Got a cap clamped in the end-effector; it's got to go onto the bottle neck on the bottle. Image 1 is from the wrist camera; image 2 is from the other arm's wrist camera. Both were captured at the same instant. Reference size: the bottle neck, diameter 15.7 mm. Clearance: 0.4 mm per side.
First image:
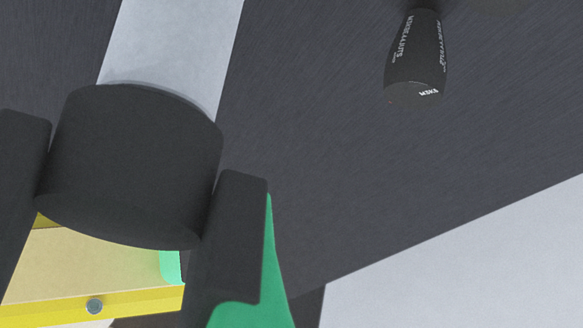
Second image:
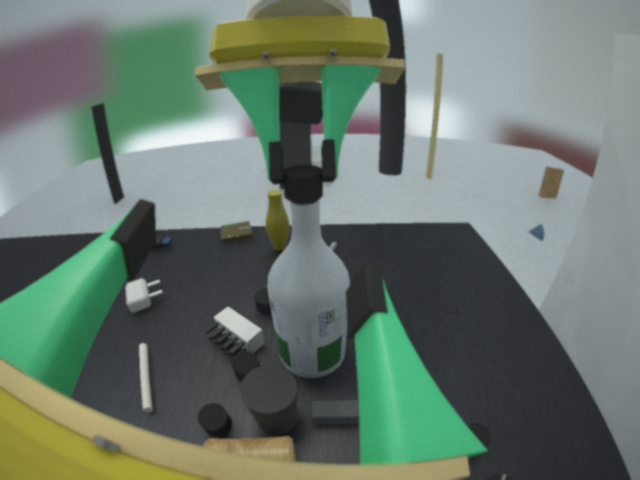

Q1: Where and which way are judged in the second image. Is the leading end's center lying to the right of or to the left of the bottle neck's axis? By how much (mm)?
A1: left, 0.5 mm
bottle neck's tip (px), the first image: [153, 112]
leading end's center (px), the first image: [146, 122]
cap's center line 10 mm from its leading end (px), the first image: [125, 195]
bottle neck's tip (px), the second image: [304, 199]
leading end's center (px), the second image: [303, 195]
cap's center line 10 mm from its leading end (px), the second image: [302, 177]
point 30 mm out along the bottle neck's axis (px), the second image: [302, 143]
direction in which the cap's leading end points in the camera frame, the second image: [0.01, 0.85, 0.53]
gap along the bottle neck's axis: 1.9 mm
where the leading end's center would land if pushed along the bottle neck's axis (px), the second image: [303, 198]
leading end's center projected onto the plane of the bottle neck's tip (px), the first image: [150, 109]
